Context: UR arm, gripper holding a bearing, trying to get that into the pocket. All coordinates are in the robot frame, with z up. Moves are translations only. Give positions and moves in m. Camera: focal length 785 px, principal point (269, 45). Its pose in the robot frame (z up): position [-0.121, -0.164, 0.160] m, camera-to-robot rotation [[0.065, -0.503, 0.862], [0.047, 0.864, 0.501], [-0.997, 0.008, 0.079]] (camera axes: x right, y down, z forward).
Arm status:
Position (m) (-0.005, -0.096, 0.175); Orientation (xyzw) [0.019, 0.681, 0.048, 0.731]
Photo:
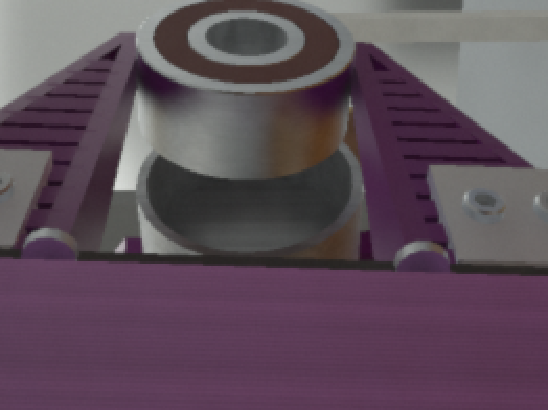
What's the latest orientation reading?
[0.019, 0.681, 0.048, 0.731]
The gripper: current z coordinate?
0.175
